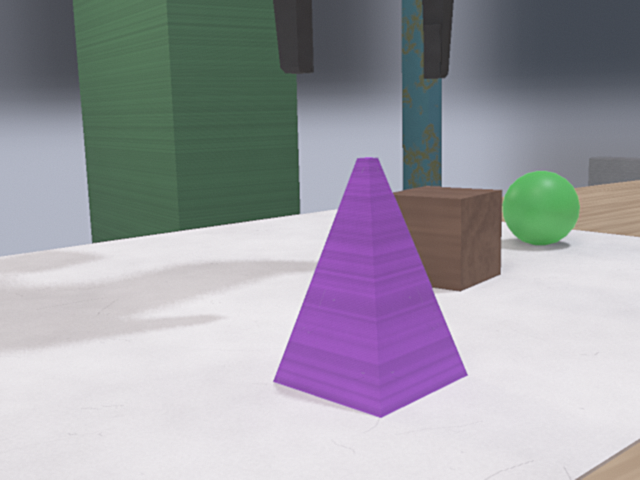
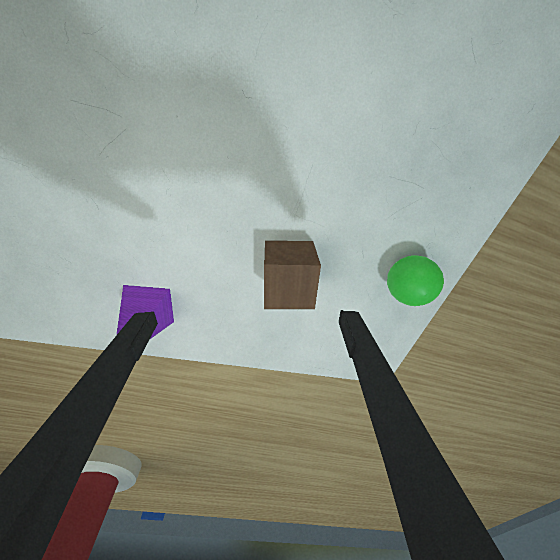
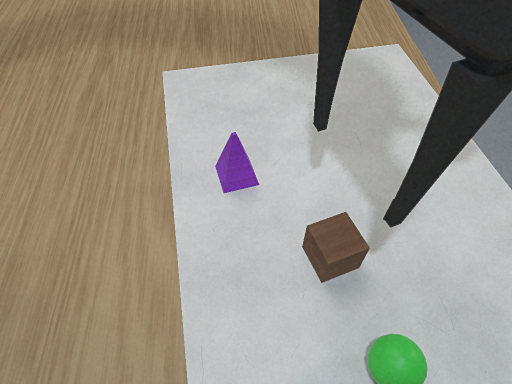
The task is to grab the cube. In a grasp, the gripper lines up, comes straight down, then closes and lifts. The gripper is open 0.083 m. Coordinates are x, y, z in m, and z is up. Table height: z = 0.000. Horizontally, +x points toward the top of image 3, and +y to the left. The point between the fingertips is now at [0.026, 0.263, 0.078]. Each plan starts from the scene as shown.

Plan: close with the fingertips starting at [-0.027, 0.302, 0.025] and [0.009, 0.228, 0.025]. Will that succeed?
Yes

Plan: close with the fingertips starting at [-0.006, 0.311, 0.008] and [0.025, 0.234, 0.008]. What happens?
It's held firmly, and lifts cleanly.

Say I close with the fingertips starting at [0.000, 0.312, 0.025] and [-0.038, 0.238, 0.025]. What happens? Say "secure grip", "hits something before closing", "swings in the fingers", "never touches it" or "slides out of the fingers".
slides out of the fingers

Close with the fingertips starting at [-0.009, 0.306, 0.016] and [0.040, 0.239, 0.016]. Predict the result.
It slips out as the fingers close.

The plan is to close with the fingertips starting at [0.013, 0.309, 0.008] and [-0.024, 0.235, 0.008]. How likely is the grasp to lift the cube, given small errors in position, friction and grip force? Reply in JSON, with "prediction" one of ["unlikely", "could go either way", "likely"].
{"prediction": "could go either way"}

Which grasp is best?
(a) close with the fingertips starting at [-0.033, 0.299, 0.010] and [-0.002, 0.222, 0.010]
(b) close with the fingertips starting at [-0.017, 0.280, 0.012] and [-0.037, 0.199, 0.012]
(a)

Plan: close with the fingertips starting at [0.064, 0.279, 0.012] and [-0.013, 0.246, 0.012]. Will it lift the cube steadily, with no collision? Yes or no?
No

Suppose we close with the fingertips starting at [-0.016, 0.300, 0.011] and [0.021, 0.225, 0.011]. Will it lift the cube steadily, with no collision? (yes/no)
yes

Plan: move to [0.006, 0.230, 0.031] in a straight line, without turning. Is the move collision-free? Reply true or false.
true

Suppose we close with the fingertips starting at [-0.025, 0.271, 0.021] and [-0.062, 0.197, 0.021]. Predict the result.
A finger hits the cube on the way in.
